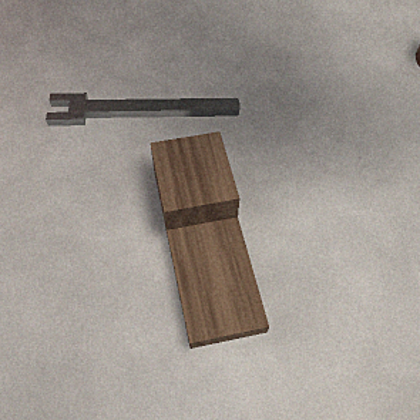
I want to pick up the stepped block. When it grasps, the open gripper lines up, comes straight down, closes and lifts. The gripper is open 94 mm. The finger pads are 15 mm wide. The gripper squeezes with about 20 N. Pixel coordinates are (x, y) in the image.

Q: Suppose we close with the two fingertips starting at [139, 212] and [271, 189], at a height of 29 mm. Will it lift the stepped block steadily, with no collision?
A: Yes.
